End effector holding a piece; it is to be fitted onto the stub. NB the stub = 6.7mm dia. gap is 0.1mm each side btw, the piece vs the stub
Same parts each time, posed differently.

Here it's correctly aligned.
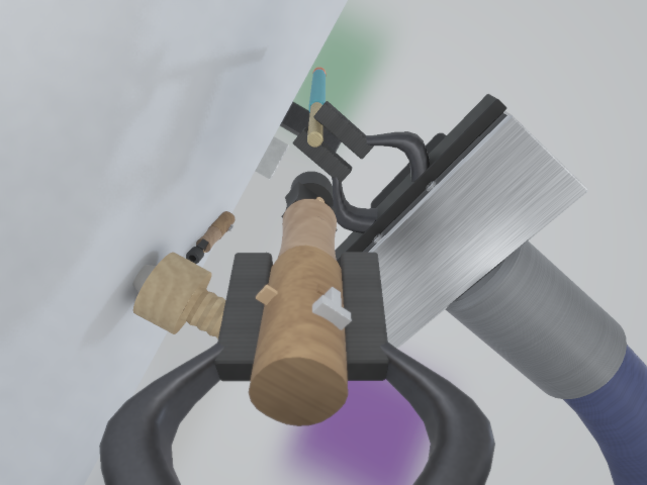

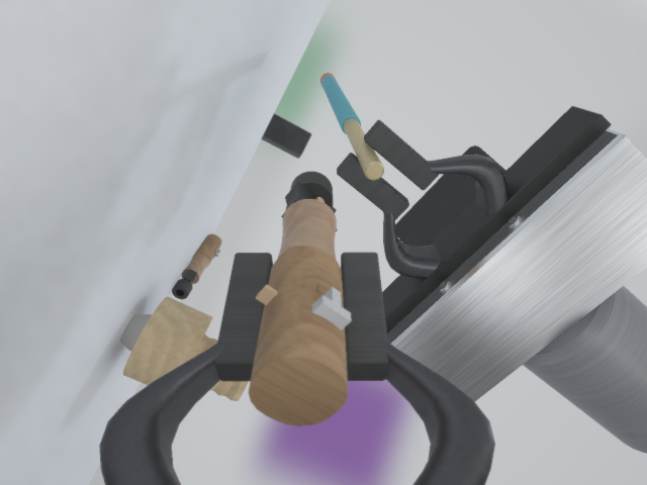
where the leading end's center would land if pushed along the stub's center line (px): (310, 185)

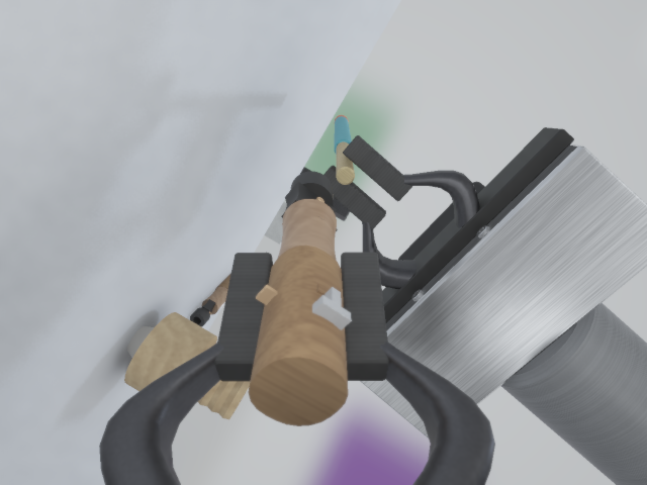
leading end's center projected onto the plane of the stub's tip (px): (314, 177)

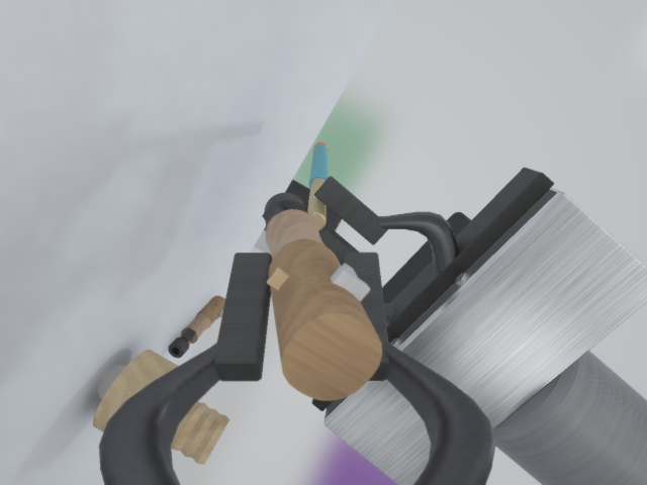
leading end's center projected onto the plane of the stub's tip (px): (285, 208)
